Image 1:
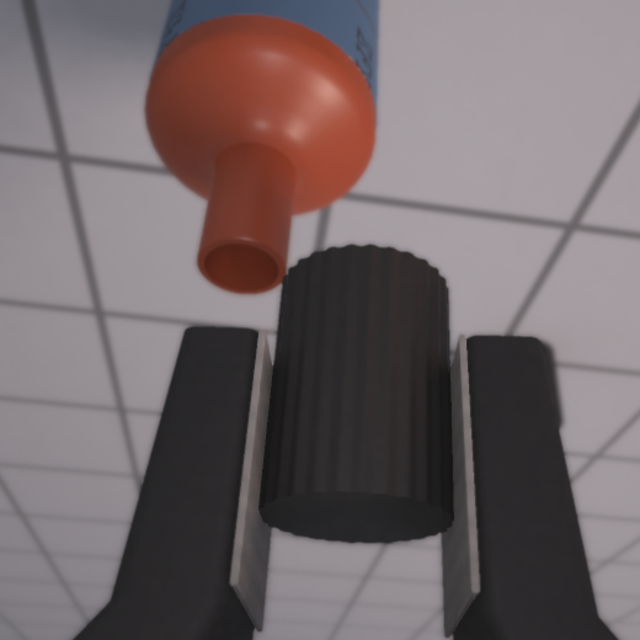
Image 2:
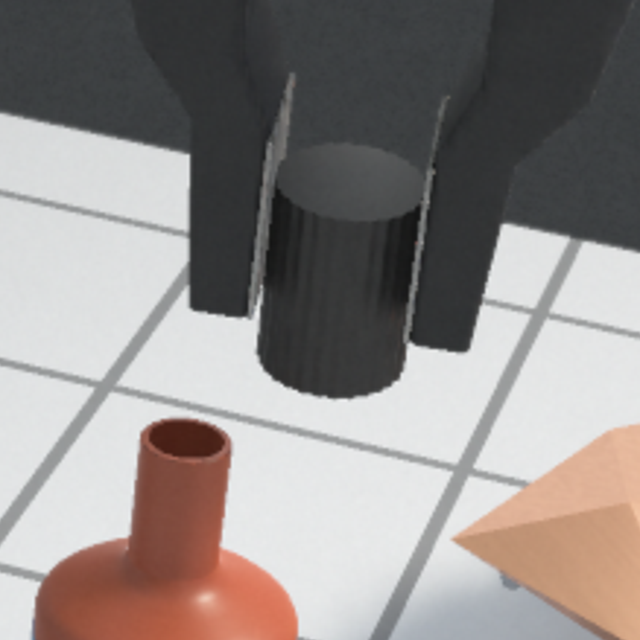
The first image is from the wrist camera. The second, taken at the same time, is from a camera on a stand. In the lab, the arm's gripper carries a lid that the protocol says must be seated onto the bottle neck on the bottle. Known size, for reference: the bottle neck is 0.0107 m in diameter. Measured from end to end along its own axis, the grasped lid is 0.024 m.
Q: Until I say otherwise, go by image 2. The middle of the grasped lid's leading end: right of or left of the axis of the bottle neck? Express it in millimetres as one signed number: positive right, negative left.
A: 15.2
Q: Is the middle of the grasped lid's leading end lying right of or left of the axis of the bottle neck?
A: right
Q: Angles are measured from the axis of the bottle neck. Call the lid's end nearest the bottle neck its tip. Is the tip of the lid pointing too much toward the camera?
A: No
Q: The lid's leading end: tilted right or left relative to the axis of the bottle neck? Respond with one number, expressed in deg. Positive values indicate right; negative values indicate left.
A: 1
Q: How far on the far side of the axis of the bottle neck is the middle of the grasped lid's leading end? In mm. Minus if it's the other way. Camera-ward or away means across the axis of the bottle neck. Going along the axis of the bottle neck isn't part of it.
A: 6.7
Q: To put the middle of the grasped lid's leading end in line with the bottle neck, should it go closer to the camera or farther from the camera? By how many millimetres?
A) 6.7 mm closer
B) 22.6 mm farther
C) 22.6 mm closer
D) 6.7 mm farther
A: A
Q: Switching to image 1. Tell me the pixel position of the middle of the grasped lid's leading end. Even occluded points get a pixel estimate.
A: [365, 293]
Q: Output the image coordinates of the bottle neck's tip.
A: [241, 268]
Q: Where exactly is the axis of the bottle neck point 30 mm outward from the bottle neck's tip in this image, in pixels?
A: [206, 509]
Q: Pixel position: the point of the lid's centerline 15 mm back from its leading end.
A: [359, 429]
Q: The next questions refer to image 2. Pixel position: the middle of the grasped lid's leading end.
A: [330, 357]
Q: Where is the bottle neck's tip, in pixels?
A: [186, 439]
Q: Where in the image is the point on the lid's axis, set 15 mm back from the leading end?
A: [343, 247]
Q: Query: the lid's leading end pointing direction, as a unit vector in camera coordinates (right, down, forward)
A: [-0.08, 0.83, 0.56]
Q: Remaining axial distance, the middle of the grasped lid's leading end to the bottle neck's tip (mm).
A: 9.3 mm
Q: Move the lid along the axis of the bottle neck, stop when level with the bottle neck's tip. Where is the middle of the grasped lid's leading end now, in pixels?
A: [321, 427]
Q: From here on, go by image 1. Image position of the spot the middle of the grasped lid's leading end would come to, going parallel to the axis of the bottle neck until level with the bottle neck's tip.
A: [367, 226]
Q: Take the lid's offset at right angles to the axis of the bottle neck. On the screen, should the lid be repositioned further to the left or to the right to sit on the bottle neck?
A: It should be repositioned further to the left.
